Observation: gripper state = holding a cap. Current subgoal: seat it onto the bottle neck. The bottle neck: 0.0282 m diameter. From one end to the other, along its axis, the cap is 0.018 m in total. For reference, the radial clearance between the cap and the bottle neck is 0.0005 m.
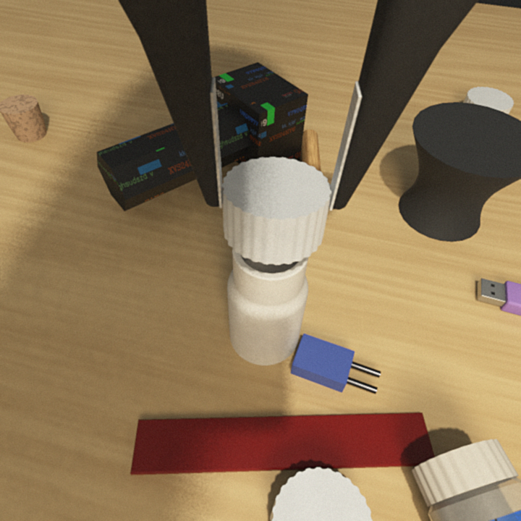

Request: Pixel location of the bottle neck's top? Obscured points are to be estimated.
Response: (270, 248)
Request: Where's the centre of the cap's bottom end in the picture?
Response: (273, 229)
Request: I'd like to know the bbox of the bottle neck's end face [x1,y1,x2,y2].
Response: [233, 222, 307, 277]
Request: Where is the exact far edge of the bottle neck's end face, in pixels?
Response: (272, 222)
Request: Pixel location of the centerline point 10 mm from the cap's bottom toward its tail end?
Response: (275, 206)
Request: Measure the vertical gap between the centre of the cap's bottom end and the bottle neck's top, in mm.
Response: 12.3 mm
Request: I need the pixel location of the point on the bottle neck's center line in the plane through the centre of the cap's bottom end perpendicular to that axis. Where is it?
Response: (272, 225)
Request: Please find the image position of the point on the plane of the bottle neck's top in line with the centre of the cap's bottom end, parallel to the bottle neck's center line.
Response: (271, 253)
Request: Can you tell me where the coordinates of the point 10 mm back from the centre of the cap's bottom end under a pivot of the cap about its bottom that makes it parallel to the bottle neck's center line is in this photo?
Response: (275, 208)
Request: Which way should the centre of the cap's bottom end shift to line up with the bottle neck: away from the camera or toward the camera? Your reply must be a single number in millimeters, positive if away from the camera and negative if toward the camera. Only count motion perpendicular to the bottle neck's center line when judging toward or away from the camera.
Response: 2.3
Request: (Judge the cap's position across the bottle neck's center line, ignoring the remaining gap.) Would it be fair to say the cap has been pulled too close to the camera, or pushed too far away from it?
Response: pulled
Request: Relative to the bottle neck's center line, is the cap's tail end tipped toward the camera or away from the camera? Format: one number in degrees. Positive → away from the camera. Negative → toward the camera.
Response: 6
